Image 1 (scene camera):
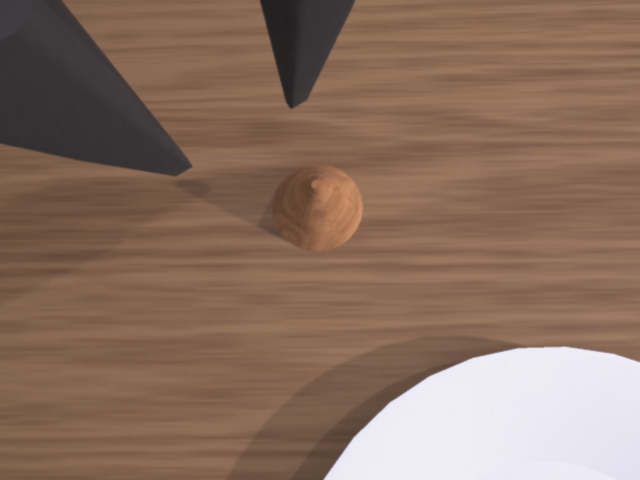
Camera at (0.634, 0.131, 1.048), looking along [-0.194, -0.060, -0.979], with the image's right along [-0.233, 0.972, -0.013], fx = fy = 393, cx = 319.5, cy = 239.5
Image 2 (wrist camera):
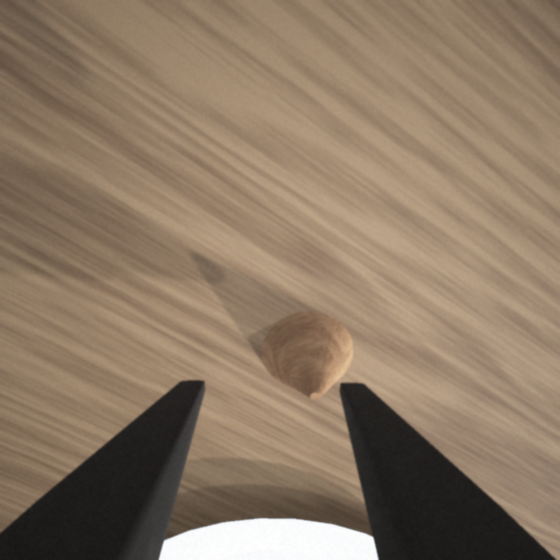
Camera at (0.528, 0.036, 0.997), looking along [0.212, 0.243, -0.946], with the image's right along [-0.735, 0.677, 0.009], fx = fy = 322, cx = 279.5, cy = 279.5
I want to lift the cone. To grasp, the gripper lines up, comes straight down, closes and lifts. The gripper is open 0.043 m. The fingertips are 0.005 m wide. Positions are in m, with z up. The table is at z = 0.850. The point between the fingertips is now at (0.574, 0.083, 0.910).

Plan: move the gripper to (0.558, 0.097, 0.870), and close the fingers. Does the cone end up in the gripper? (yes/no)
no

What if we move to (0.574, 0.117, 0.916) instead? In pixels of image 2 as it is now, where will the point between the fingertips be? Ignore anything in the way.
(343, 460)

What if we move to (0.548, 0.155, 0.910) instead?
(463, 467)

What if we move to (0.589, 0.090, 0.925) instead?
(250, 461)
